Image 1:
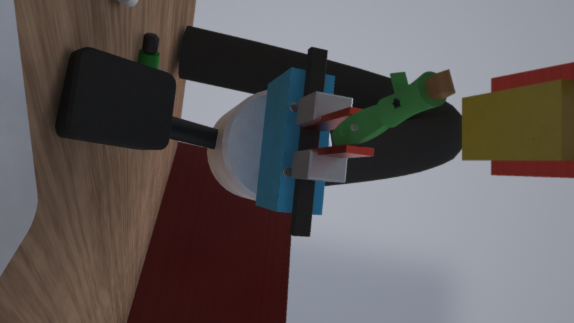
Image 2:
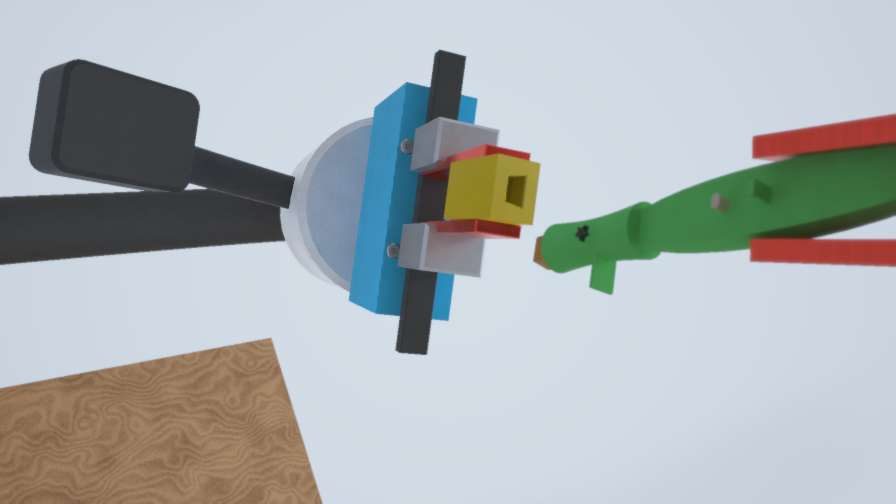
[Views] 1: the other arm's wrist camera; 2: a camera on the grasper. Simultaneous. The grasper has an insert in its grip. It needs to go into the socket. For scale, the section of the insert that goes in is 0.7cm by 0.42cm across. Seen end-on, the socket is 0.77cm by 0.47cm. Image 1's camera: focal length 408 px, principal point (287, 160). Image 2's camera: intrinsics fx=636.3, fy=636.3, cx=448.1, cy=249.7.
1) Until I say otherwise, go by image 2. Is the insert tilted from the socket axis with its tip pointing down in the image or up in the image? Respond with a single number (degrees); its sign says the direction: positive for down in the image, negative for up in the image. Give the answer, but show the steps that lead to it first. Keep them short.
Tip at (541, 252)
50 mm back along its center line: (755, 208)
If it were straight, that would be at (741, 265)
The difference has a component of 56.8 px up in the image
At about 6.78 px/mm, that's 56.8 / 6.78 = 8.4 mm
Its back end leans asin(8.4 / 50) = 10° that way, so its tip points down in the image
Final answer: 10
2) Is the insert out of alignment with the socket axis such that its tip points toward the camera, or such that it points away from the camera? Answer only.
Toward
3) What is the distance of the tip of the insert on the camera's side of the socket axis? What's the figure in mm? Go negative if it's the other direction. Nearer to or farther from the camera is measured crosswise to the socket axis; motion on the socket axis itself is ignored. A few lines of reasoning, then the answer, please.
Image 2: tip at (541, 252), socket at (515, 190)
Image 1: tip at (446, 81), socket at (480, 129)
Let g be the gap along the axis, d the offset away from image 2's camera, and s the offset downward in image 2
s ≈ 14.0 mm
In image 2 it looks 4.5 mm out along the axis: 0.54 g + 0.84 d - 0.07 s = 4.5
In image 1 it looks 7.6 mm out along the axis: 0.73 g - 0.66 d - 0.17 s = 7.6
Solving: g = 12.4 mm, d = -1.4 mm
Final answer: 1.4
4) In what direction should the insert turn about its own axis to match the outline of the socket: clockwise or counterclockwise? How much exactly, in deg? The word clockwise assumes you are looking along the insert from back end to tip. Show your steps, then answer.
Across its tip, its midline runs from (539, 267) to (544, 237)
Matched to the socket, that would run from (541, 267) to (542, 236)
So it's rolled about 9° clockwise
Final answer: 9° counterclockwise
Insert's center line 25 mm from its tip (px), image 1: (395, 108)
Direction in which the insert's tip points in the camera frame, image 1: [0.30, -0.18, -0.94]
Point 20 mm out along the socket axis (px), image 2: (568, 185)
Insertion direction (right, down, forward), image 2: [-0.45, -0.04, 0.89]
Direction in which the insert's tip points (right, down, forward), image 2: [-0.51, 0.13, 0.85]
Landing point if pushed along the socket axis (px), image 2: (511, 250)
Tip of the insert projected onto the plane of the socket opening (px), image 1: (483, 72)
